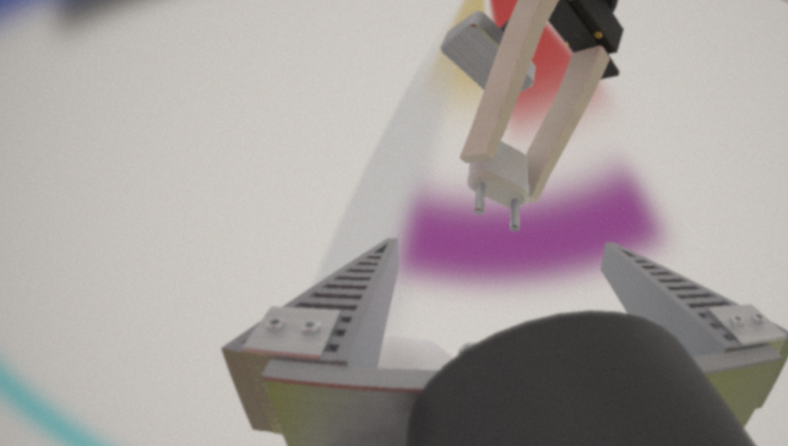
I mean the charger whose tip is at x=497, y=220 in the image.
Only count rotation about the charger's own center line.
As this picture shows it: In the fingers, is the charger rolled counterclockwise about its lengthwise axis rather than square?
yes

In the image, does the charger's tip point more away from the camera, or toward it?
toward
